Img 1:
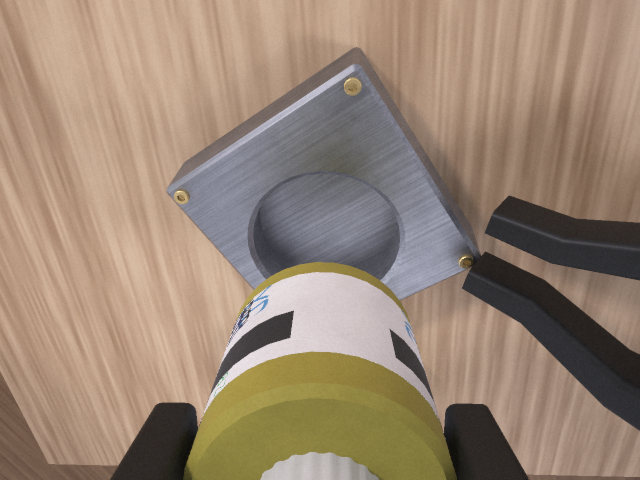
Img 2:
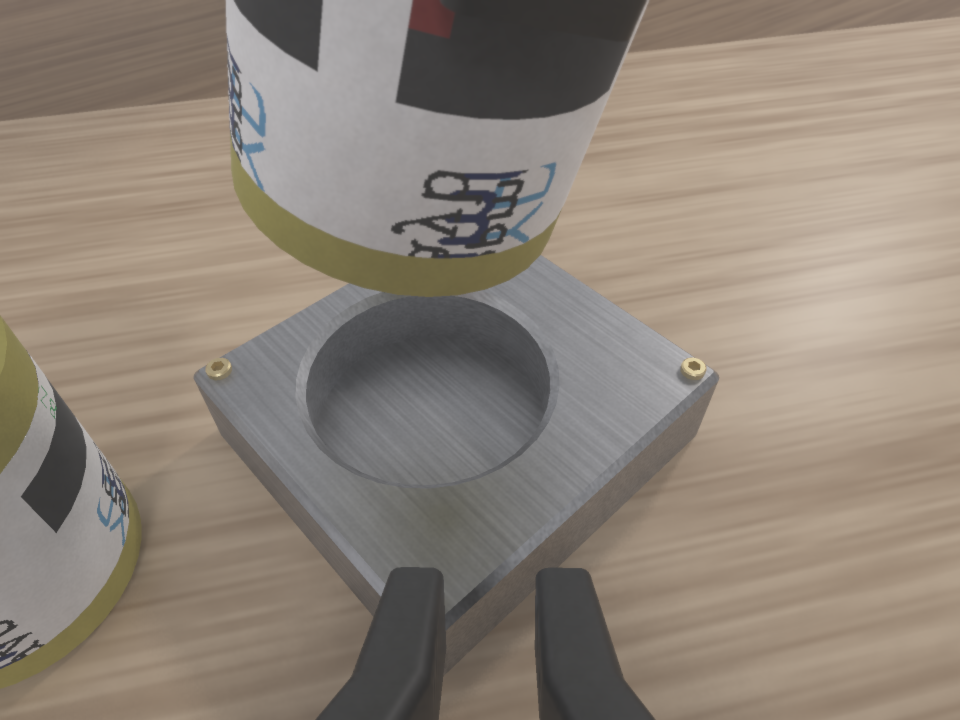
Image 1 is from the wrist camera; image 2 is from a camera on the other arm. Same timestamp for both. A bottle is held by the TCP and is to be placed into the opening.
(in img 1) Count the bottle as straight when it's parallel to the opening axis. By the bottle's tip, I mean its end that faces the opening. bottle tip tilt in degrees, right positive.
-1.8
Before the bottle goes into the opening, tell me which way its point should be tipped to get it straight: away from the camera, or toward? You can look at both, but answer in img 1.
Toward
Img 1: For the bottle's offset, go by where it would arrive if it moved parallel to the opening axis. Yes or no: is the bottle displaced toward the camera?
No
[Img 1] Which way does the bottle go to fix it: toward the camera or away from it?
Toward the camera, 2.3 mm.
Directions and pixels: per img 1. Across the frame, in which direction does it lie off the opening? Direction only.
right
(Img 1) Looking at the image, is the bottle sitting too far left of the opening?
No
